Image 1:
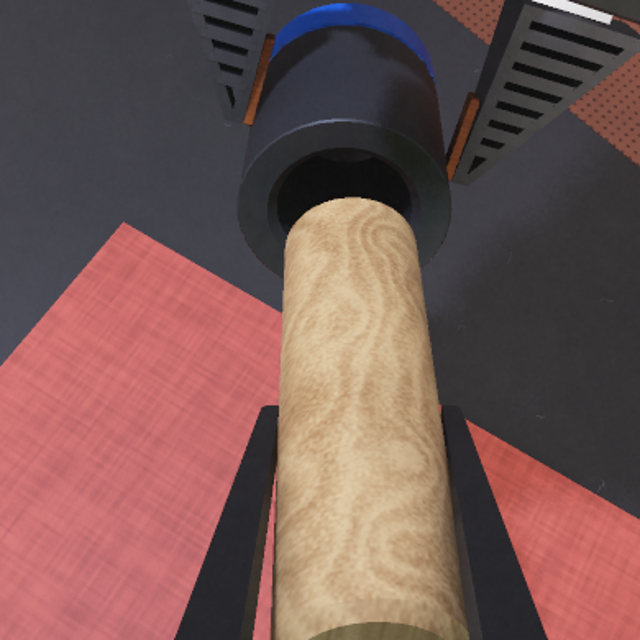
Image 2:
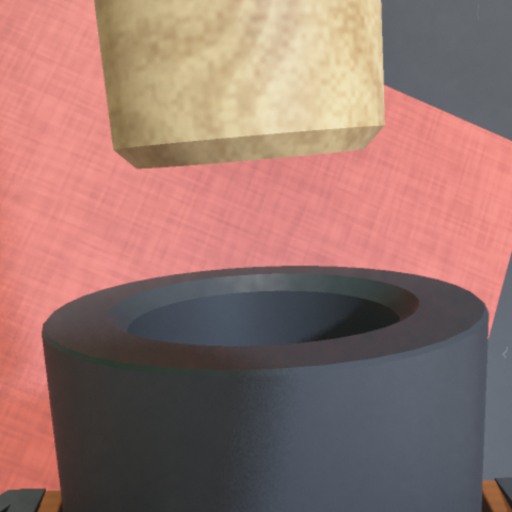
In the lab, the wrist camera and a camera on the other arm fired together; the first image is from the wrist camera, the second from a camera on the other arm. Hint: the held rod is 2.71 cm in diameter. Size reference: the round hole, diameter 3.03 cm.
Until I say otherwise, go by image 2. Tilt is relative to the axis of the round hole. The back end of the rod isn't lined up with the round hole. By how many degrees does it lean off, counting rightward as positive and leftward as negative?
-2.1°
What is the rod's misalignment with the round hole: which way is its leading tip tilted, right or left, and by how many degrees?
Right, 2.1 degrees
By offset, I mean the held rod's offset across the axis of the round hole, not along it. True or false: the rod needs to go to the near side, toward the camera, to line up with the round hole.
False
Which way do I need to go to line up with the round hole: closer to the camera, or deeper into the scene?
Deeper into the scene.
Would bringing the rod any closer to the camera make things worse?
Yes
